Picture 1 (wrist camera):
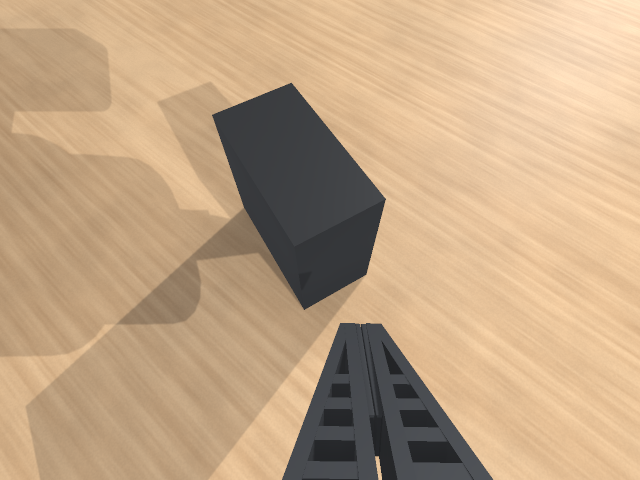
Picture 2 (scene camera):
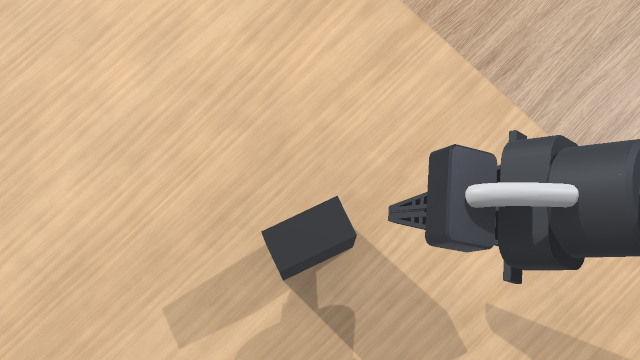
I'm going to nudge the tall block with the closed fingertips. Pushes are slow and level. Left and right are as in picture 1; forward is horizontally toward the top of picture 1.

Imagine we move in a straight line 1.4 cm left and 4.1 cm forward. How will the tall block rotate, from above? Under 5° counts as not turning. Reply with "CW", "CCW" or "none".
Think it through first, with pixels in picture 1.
The push goes from [359, 339] to [312, 215].
In picture 1, it goes mostly up.
The center of mass is at [298, 204]. Projected to the push's height, it's at [294, 167].
The push's line passes through the center of mass.
Pushing up, through the center of mass, slides it with almost no turn.
Answer: none
